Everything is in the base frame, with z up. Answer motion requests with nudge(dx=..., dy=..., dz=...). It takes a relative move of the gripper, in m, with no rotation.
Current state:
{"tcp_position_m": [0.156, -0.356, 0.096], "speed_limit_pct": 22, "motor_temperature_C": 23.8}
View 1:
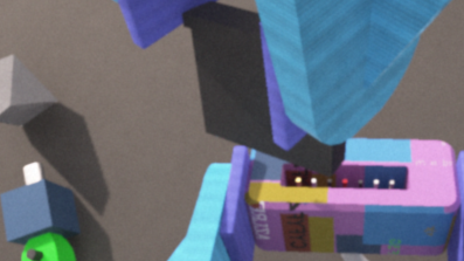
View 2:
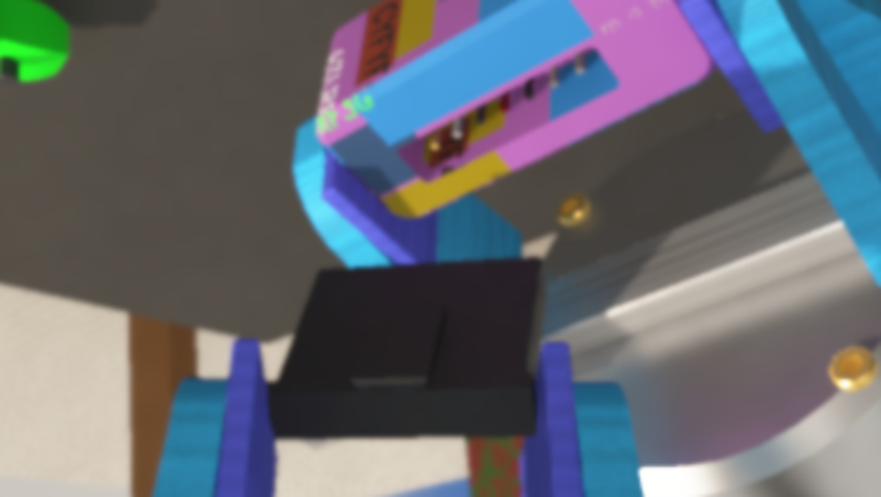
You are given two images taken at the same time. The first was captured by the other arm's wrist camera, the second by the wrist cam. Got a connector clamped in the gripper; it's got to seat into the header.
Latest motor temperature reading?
23.8 C

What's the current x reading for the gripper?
0.156 m
